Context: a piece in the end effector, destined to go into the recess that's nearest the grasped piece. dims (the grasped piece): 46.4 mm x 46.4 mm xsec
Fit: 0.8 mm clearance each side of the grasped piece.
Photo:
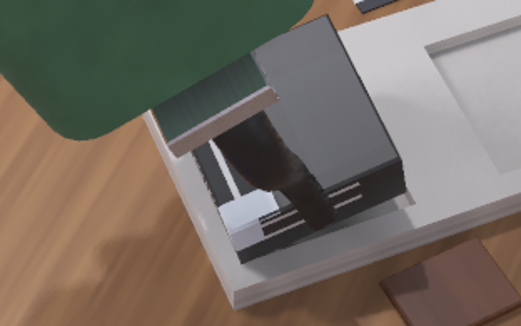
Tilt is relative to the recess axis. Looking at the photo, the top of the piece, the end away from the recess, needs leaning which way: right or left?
right
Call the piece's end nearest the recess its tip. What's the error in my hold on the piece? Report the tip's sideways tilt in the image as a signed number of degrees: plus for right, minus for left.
7°
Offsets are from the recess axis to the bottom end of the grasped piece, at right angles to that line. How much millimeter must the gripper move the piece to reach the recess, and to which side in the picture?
1.8 mm to the right
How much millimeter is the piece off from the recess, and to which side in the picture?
1.8 mm to the left
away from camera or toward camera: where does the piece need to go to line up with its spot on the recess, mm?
away from camera, 3.1 mm
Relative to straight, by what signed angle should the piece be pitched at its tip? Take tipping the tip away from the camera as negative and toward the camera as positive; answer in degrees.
+11°
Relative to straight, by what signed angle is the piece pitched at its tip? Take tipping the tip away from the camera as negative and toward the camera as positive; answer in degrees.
-11°
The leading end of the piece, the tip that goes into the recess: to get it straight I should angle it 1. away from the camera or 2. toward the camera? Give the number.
2
